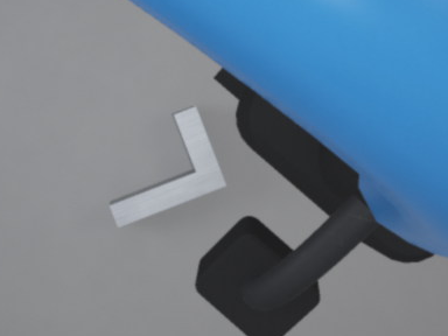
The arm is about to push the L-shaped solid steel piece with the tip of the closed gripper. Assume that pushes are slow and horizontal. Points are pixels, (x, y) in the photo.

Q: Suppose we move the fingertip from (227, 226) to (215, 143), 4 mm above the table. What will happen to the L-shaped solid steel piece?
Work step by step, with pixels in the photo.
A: In the photo, it goes mostly up.
The center of mass is at (176, 174).
The push's line passes right of the center of mass.
Pushing up, right of the center of mass, turns it counterclockwise.
Answer: It slides, and turns counterclockwise by about 35° (seen from above).
